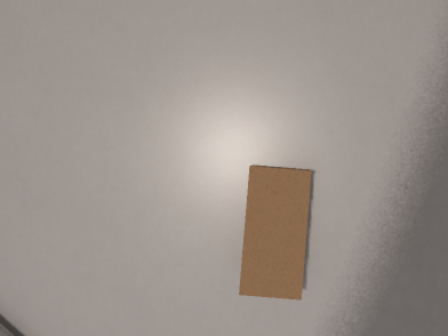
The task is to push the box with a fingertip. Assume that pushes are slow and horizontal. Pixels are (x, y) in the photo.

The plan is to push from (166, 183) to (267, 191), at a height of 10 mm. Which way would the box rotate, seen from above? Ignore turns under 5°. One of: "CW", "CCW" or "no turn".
CW
